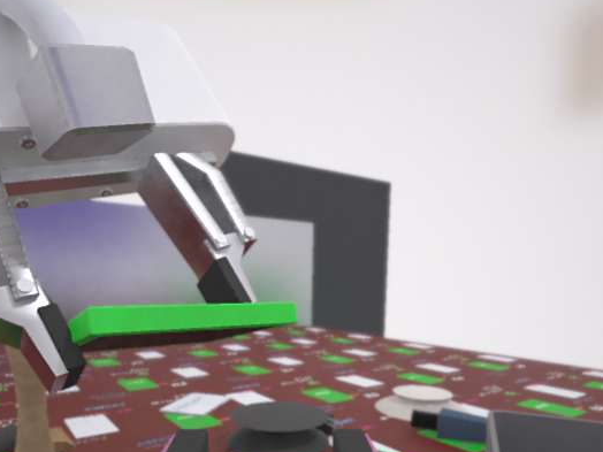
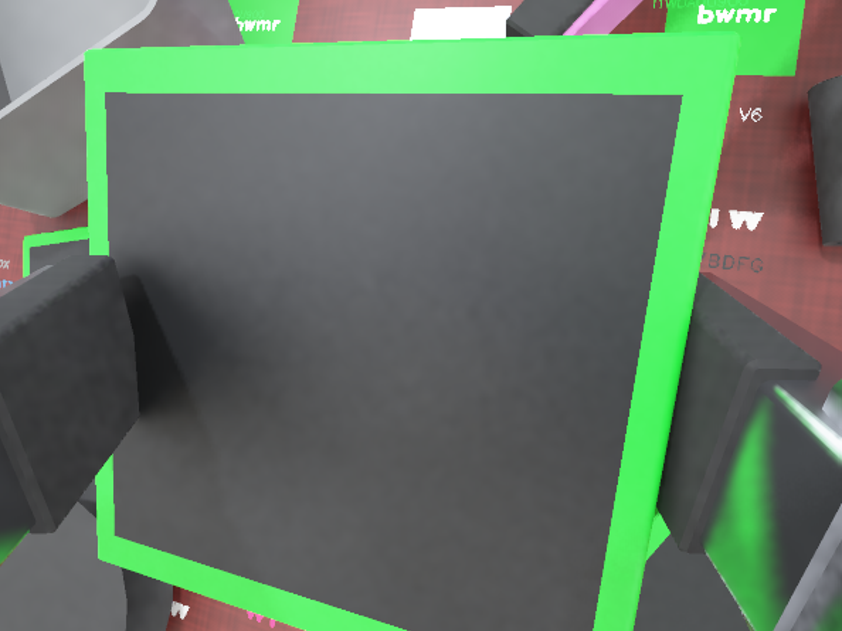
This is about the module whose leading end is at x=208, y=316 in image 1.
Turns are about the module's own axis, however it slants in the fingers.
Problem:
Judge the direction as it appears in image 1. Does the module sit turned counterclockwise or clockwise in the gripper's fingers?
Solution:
clockwise
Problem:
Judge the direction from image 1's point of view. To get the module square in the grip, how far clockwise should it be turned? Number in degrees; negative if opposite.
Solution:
-16
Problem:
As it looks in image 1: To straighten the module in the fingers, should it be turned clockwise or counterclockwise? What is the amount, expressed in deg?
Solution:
counterclockwise, 16 deg
